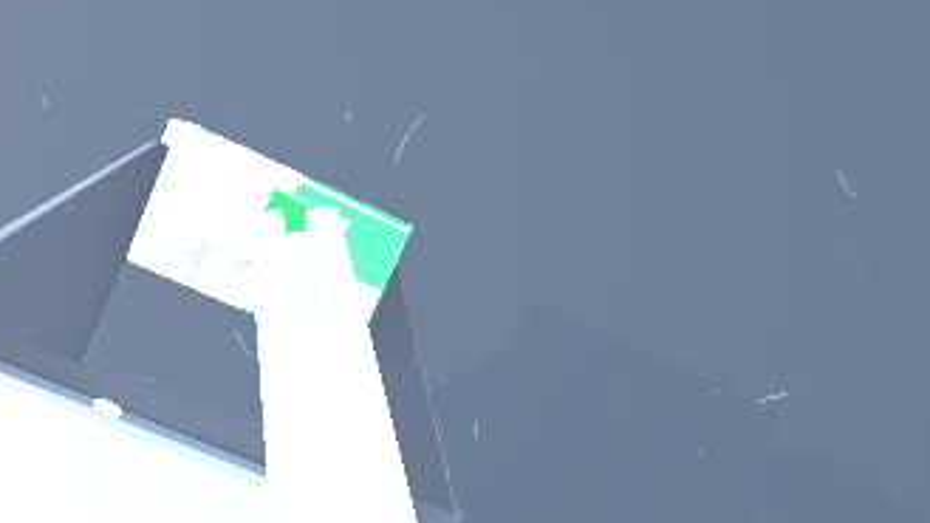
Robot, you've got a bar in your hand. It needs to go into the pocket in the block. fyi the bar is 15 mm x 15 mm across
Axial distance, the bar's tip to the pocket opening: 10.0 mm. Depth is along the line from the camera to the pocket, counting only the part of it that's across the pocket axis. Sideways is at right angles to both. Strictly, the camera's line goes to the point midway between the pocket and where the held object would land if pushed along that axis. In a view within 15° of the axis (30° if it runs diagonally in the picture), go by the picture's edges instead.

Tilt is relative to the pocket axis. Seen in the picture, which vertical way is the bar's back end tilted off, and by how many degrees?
Down, 20°
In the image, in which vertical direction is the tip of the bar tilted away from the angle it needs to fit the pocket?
Up
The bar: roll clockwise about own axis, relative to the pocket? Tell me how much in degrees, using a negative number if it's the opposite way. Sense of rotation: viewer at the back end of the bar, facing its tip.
-30
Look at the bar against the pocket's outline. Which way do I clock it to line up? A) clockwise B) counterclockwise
A
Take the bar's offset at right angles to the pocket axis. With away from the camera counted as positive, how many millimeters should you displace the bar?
2.5 mm
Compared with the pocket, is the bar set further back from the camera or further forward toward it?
Further forward
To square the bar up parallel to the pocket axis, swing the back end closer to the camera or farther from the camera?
Farther
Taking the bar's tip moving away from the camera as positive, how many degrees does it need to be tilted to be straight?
-3°
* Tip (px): [295, 249]
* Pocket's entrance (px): [294, 243]
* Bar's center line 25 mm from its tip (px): [305, 316]
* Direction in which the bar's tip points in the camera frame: [-0.02, -0.36, 0.93]
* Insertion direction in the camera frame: [-0.22, -0.09, 0.97]
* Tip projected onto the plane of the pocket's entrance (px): [280, 242]
